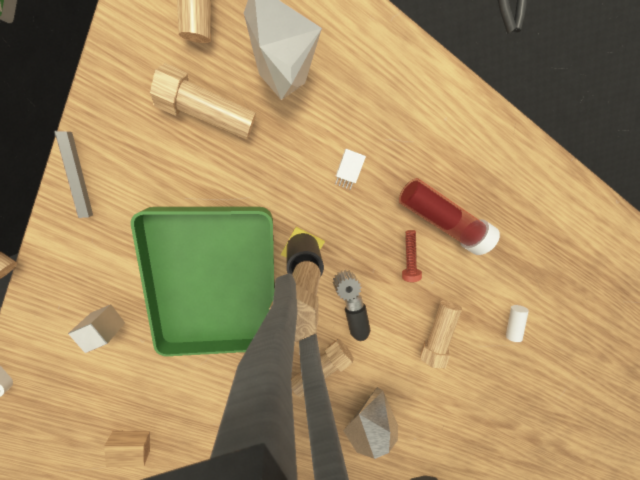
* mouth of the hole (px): (305, 268)
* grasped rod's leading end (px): (307, 273)
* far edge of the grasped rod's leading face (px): (308, 286)
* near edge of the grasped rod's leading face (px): (305, 261)
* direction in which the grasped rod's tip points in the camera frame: [0.11, -0.33, 0.94]
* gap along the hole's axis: 11 mm
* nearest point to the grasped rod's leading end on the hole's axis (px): (306, 274)
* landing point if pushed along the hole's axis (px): (306, 267)
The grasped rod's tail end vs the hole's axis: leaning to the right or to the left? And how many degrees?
left, 10 degrees
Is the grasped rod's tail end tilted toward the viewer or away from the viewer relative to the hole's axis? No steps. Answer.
toward
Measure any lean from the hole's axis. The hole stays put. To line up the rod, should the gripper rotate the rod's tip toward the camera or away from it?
Rotate the tip 6° toward the camera.
